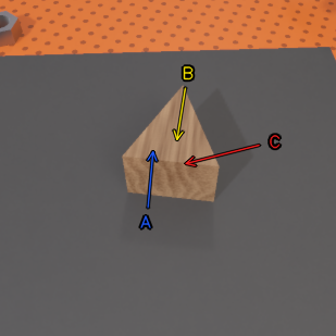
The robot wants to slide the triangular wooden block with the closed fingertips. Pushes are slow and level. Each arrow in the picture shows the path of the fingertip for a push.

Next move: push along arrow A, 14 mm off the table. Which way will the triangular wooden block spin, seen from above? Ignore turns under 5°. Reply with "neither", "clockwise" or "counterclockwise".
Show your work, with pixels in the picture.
The push goes from (148, 207) to (153, 151).
In the picture, it goes mostly up.
The center of mass is at (174, 152). Projected to the push's height, it's at (174, 157).
The push's line passes left of the center of mass.
Pushing up, left of the center of mass, turns it clockwise.
Answer: clockwise
